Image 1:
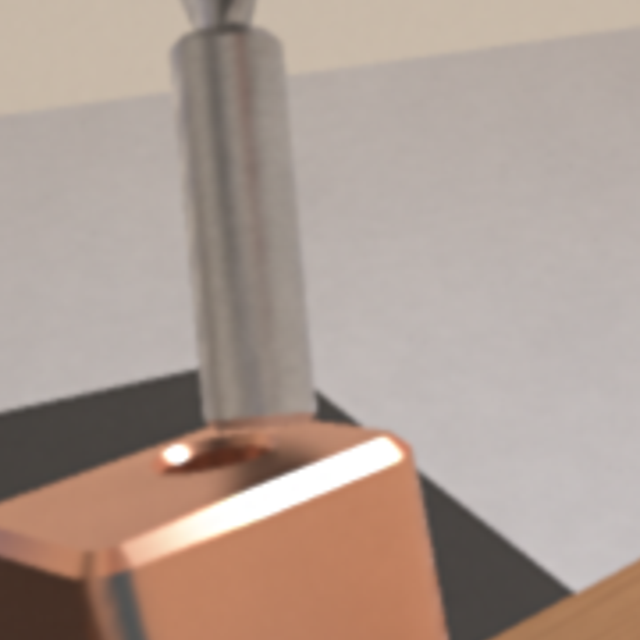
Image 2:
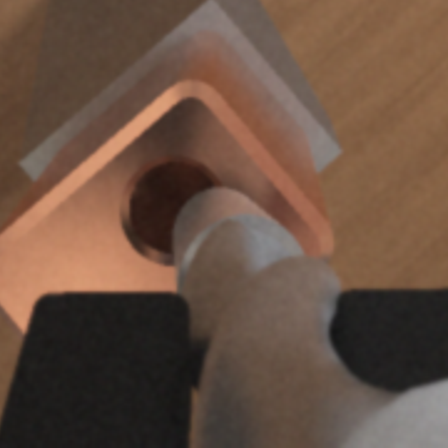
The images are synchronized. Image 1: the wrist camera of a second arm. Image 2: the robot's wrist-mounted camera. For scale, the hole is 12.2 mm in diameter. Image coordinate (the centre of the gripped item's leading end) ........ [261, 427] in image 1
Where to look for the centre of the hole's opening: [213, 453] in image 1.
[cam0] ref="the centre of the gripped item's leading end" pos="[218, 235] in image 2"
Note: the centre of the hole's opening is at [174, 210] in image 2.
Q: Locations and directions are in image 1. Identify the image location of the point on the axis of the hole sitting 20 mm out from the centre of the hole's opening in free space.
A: [171, 268]
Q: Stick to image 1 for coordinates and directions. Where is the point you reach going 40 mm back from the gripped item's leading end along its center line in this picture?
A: [225, 38]
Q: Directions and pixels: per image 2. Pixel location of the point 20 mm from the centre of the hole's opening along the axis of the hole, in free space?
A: [159, 274]
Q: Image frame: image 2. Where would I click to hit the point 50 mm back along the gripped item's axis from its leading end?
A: [257, 311]
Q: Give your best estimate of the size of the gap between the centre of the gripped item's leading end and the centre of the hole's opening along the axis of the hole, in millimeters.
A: 2 mm
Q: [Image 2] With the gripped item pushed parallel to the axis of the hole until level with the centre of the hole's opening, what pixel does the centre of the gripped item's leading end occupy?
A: [219, 229]
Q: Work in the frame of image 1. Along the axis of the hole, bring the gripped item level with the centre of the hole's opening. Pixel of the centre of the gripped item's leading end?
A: [266, 449]
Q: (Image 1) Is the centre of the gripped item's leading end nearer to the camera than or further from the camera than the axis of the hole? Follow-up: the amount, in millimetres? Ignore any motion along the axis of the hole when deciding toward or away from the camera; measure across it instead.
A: nearer, 3 mm
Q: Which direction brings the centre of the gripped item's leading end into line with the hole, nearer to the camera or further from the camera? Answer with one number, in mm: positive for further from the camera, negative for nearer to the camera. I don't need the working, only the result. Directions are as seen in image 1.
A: +3
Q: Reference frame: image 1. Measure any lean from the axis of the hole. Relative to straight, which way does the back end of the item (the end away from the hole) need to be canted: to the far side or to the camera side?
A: Camera side
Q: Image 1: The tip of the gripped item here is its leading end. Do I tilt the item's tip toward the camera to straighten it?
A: No.
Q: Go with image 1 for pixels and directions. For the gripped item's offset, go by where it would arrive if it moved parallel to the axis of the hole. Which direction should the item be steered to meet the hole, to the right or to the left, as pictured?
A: It should be steered to the left.
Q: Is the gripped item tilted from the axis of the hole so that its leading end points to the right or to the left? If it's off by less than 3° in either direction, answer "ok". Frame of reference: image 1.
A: left
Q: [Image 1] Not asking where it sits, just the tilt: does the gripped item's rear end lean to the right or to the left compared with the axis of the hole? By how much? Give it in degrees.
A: right, 7°
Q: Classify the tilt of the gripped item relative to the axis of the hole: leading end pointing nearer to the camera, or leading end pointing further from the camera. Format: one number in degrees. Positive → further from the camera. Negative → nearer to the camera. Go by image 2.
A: +15
